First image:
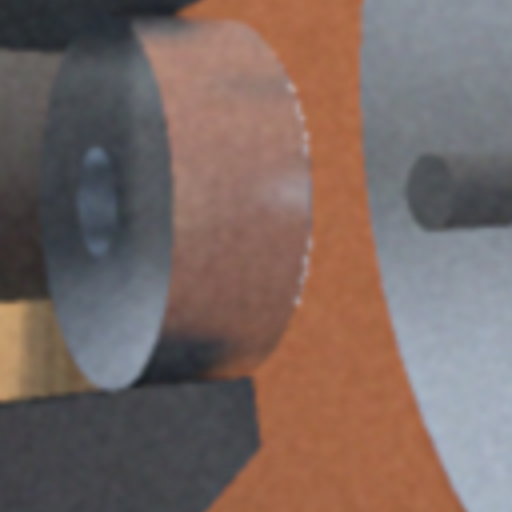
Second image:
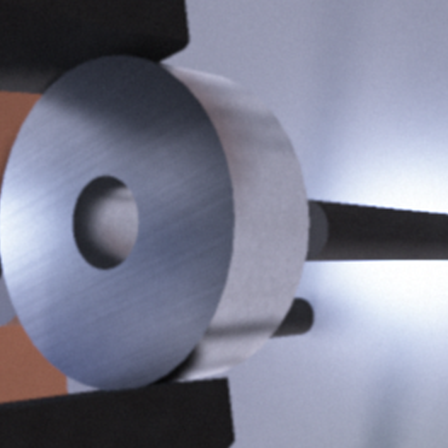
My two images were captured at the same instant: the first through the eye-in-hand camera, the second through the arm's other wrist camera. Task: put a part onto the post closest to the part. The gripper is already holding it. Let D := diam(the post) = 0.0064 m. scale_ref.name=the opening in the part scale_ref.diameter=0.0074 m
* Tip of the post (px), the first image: [429, 192]
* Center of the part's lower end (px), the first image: [220, 199]
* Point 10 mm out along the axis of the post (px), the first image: [326, 196]
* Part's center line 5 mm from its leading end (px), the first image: [157, 200]
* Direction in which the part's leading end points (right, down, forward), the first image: [0.87, -0.02, 0.49]
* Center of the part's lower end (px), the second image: [185, 224]
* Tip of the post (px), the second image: [301, 230]
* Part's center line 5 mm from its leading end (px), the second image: [144, 223]
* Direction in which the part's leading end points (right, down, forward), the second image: [0.61, 0.02, 0.79]
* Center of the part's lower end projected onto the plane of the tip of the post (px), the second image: [306, 230]
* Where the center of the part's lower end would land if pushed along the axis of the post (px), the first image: [425, 191]
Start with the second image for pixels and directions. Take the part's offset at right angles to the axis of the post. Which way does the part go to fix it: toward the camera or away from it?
Away from the camera, 1 mm.
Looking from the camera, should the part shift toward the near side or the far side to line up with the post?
Far side
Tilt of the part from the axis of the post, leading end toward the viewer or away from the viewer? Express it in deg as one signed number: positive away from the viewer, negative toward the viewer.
0
